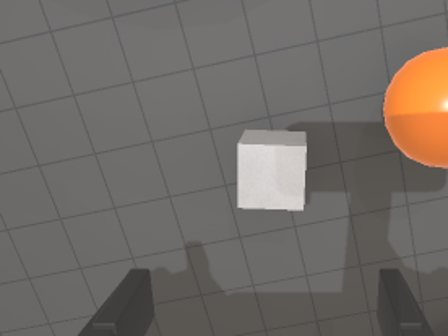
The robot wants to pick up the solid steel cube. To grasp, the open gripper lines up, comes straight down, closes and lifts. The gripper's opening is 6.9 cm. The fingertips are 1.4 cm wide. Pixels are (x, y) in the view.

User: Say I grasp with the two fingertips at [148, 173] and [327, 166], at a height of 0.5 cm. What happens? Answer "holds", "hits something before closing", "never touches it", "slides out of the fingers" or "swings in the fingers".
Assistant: holds
